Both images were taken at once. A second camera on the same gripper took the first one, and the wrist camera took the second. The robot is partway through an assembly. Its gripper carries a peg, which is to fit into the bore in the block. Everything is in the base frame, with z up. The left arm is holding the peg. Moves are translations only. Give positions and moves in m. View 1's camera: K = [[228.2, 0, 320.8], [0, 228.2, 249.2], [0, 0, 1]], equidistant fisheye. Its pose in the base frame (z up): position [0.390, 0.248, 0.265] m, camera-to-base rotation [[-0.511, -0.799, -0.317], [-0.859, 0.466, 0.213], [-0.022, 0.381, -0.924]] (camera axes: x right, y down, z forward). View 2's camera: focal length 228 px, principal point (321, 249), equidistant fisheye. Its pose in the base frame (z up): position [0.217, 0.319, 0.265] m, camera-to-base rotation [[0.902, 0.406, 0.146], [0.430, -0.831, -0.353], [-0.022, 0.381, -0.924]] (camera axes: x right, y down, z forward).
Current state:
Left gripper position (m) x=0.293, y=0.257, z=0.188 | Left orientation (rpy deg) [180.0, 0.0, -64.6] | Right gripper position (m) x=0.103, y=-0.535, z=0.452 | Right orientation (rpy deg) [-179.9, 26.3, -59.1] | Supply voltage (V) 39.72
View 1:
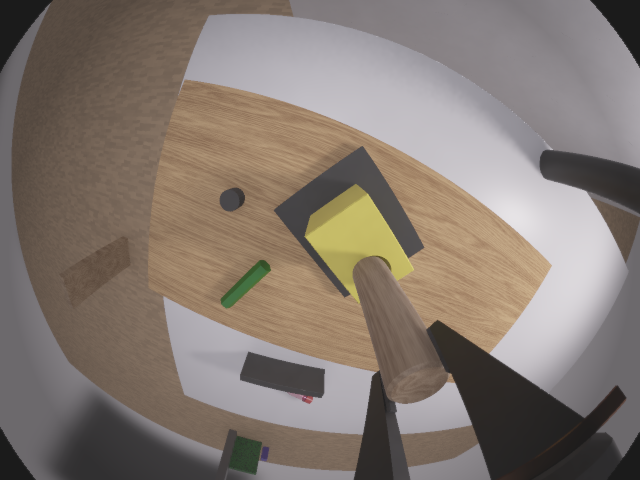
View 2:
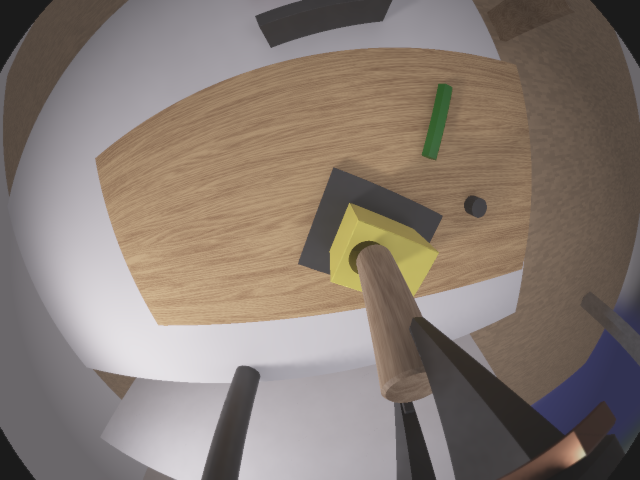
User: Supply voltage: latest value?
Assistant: 39.72 V

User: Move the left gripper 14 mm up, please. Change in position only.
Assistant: x=0.000, y=0.000, z=0.014
